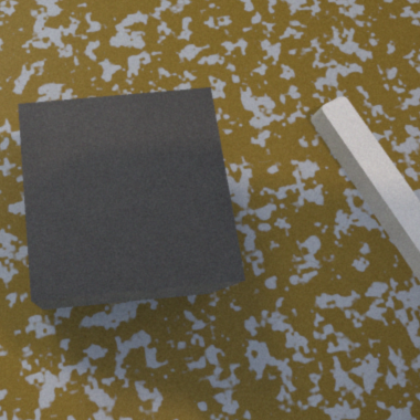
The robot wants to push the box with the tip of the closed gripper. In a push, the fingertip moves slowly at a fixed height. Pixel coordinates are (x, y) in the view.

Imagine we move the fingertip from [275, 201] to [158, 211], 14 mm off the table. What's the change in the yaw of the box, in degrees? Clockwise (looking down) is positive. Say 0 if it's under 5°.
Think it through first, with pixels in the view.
In the view, it goes mostly left.
The center of mass is at [121, 205]. Projected to the push's height, it's at [118, 214].
The push's line passes through the center of mass.
Pushing left, through the center of mass, slides it with almost no turn.
Answer: 0
